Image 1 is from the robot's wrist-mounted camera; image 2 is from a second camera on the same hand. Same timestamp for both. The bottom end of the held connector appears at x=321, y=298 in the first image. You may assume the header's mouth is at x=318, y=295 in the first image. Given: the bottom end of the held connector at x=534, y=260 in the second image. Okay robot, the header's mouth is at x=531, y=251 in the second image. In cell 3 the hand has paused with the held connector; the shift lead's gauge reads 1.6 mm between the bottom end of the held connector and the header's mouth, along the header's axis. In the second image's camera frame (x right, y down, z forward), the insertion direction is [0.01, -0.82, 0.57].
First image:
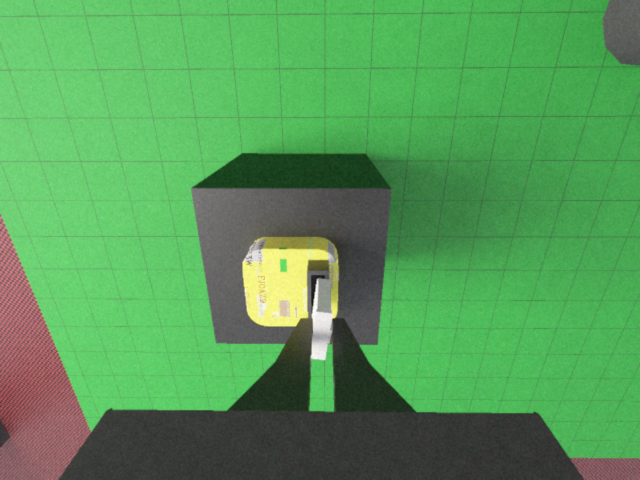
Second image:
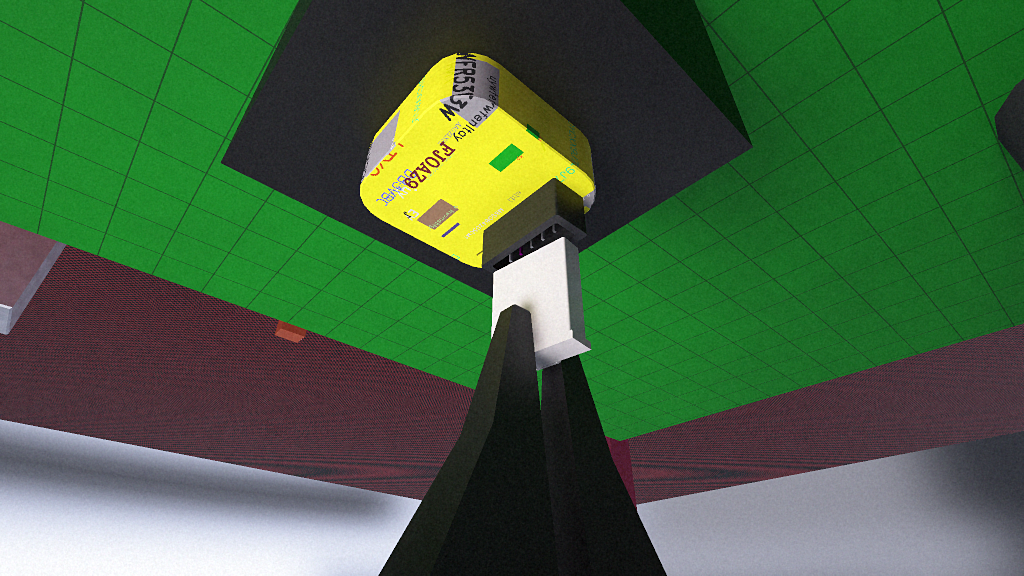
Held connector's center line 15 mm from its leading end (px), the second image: x=535, y=308
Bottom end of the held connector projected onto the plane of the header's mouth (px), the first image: x=321, y=296
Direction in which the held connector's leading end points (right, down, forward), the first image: [0.02, -0.40, 0.92]

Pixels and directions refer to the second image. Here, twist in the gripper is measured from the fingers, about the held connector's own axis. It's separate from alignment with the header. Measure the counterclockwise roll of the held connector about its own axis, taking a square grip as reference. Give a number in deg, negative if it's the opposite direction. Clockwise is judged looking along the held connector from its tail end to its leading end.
-7

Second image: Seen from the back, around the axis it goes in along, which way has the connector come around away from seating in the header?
Clockwise

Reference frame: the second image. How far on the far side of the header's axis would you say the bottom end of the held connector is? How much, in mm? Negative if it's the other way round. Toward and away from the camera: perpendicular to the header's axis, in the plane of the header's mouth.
1.8

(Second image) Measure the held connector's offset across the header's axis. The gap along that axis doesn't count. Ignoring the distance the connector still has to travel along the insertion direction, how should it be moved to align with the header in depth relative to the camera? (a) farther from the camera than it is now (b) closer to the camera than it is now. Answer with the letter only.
b
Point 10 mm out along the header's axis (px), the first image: x=317, y=306
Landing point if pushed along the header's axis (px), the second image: x=534, y=255
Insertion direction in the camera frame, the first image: [0.01, -0.40, 0.92]
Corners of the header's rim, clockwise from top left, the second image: x=491, y=266, x=556, y=222, x=575, y=235, x=510, y=277
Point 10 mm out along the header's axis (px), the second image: x=532, y=282

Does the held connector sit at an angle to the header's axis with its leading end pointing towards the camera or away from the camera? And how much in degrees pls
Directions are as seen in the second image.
0 deg
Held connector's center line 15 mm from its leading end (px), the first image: x=320, y=316
